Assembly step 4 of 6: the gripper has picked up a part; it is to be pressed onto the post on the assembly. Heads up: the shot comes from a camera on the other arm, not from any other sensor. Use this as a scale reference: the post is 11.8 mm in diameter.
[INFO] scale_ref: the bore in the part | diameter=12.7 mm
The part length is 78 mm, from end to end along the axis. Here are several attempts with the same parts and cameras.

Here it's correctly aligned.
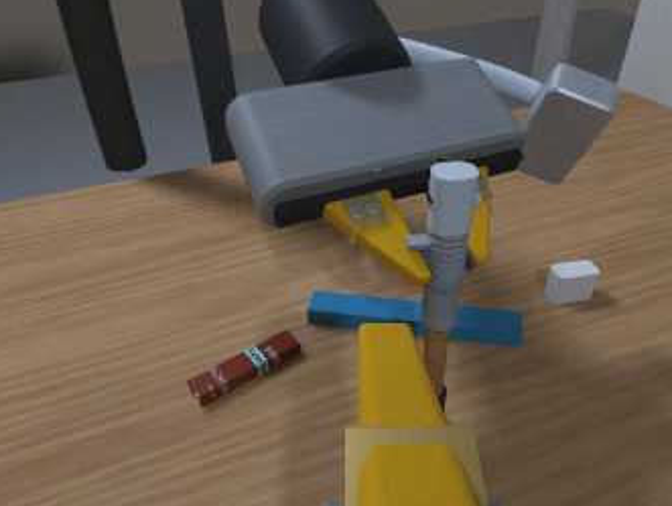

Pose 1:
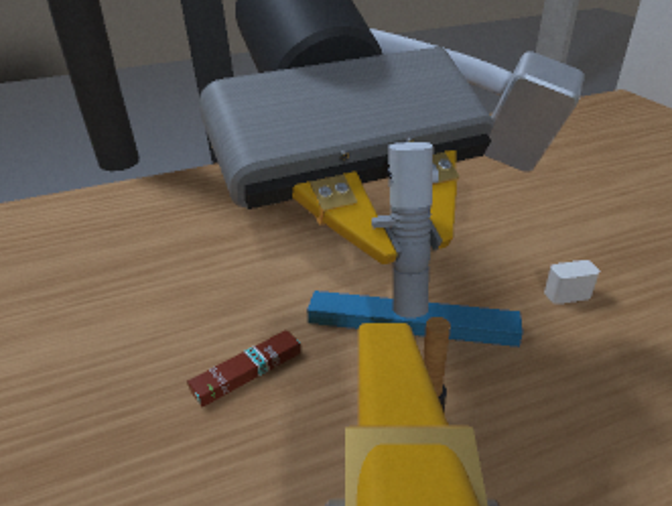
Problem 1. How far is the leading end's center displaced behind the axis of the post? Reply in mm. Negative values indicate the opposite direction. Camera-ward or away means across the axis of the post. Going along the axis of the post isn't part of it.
1.8

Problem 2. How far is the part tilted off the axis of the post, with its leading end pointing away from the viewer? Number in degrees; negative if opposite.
-12.2

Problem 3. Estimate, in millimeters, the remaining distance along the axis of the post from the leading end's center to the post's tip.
6.5 mm

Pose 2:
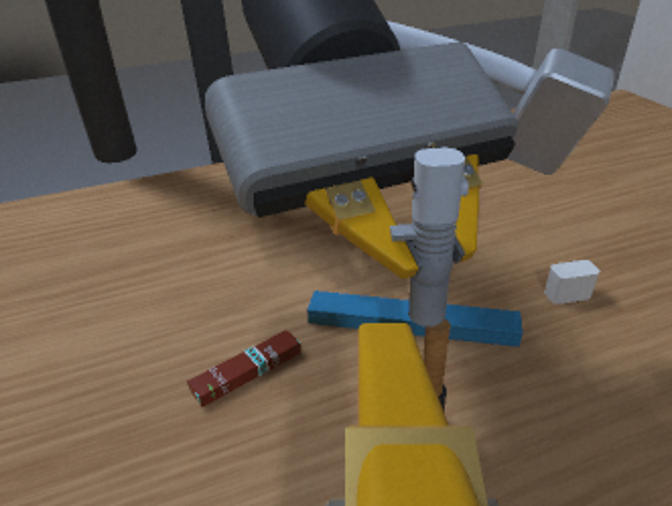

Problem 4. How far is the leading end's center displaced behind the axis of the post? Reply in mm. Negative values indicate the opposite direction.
-6.5

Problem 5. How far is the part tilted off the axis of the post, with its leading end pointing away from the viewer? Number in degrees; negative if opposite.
-0.4

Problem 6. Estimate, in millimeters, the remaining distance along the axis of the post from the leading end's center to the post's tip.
11.4 mm

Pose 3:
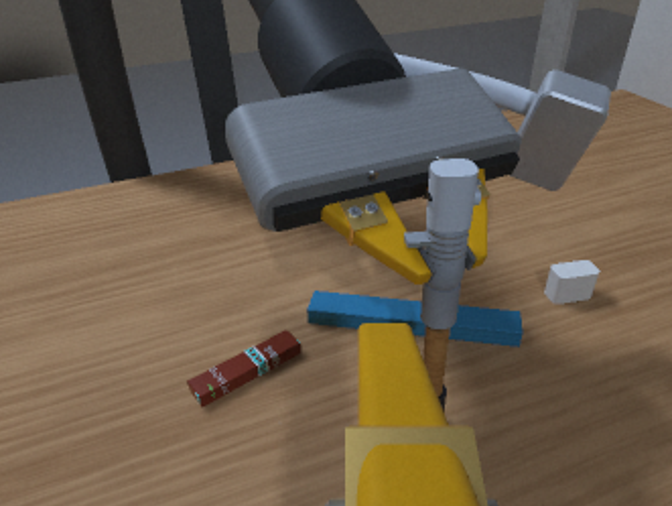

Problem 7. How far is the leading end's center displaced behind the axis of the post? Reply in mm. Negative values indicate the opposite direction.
-0.2

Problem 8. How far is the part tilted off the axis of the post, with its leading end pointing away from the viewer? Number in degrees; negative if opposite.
0.1

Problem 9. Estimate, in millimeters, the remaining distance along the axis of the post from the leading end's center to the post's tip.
4.6 mm

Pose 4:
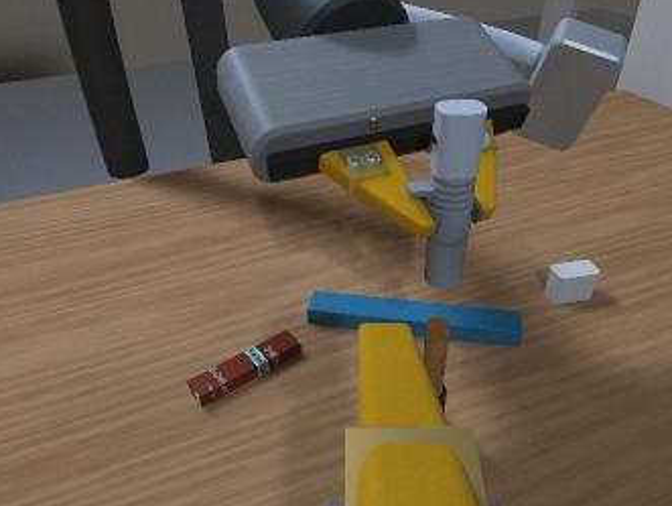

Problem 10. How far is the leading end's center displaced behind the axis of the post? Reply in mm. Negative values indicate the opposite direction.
0.1

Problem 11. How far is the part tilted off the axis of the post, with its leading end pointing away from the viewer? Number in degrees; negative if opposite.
0.0

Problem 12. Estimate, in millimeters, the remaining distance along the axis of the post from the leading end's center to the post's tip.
28.4 mm

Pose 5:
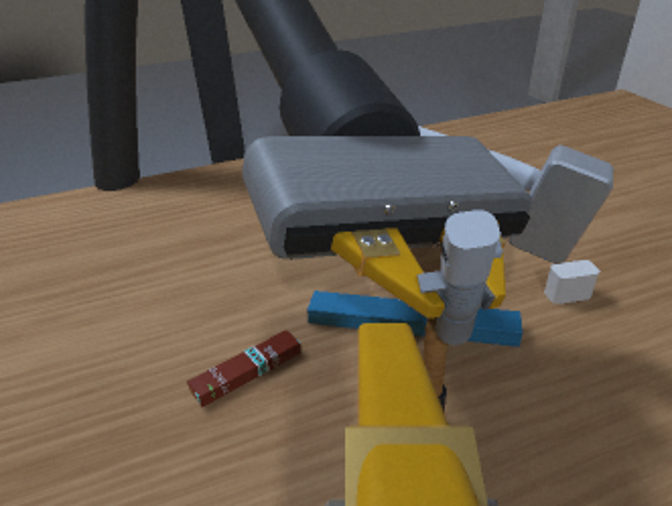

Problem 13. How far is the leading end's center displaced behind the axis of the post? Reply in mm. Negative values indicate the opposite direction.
-4.9

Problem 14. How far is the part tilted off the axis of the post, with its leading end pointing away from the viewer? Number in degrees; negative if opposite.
21.2

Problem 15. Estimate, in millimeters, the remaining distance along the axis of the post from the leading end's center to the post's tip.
3.1 mm

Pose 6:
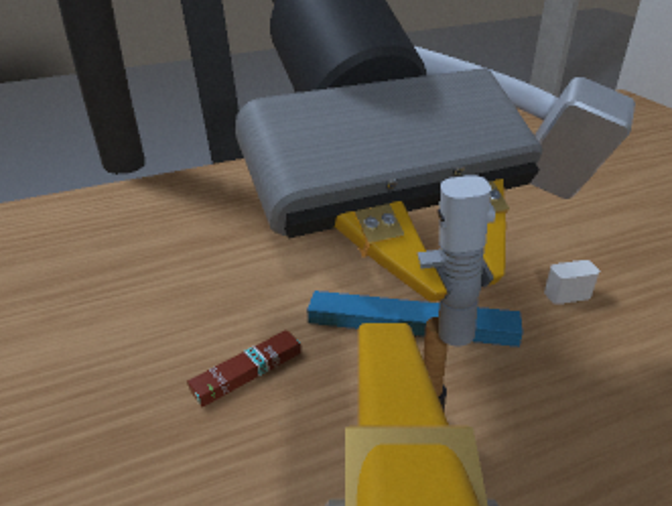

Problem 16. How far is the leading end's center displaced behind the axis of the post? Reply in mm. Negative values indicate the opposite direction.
-6.5

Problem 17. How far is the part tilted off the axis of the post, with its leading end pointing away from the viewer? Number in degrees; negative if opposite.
2.3

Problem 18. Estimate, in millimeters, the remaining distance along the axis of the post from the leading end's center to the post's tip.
1.9 mm

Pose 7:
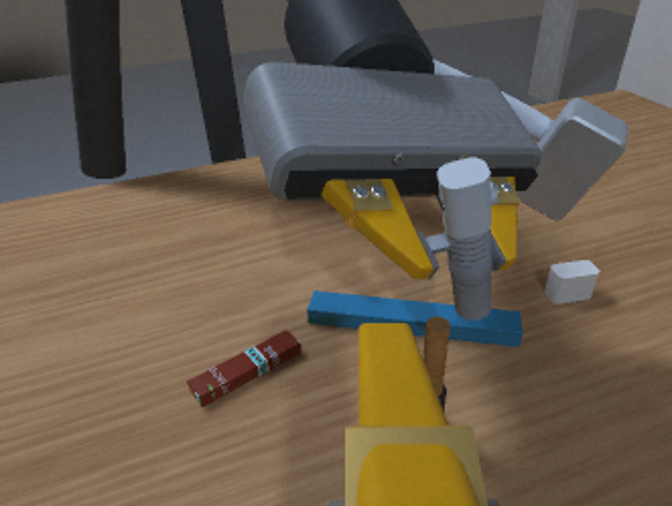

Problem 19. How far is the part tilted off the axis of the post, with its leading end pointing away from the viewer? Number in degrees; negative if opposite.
13.0

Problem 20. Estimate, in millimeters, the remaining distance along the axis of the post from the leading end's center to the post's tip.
12.9 mm
